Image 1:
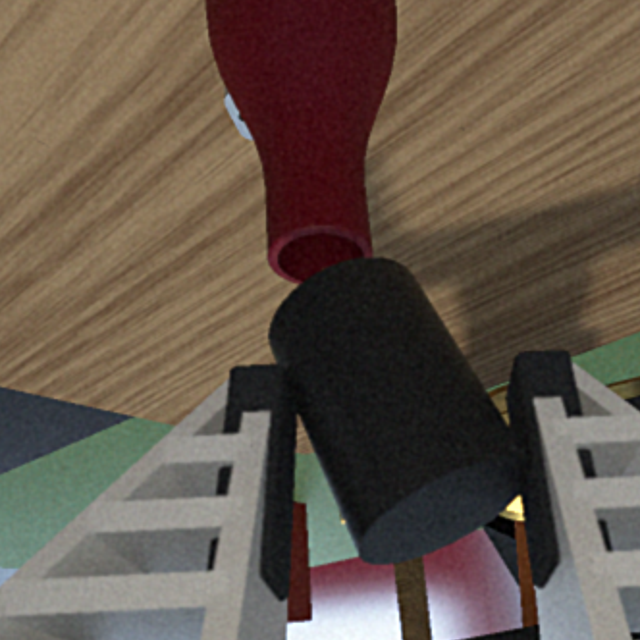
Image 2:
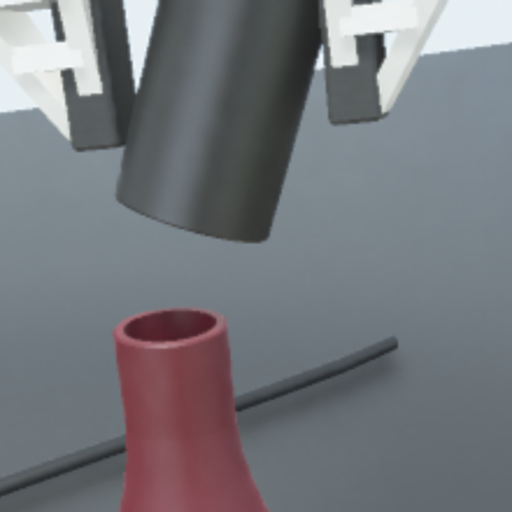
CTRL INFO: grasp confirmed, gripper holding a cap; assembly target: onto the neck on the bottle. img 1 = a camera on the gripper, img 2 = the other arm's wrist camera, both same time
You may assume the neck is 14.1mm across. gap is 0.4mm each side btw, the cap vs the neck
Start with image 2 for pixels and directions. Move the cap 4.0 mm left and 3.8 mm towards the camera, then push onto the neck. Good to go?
No. Swing the cap's back end 20.3 degrees left and 4.0 degrees towards the camera, pivoting on its leading end. Then make that move, and guide it straight on.
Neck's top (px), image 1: x=320, y=259
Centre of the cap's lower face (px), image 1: x=345, y=317
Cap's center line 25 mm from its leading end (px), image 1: x=438, y=494
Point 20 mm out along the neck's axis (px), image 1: x=331, y=397
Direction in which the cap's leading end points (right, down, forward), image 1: [-0.41, -0.75, 0.52]
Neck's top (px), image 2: x=170, y=325
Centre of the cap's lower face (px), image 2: x=191, y=217
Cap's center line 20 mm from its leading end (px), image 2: x=234, y=45
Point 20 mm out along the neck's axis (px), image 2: x=151, y=157
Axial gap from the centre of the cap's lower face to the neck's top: 11.8 mm
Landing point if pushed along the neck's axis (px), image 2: x=201, y=312
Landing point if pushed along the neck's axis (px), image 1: x=338, y=236

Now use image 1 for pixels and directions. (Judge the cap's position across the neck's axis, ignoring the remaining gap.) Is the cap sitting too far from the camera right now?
No
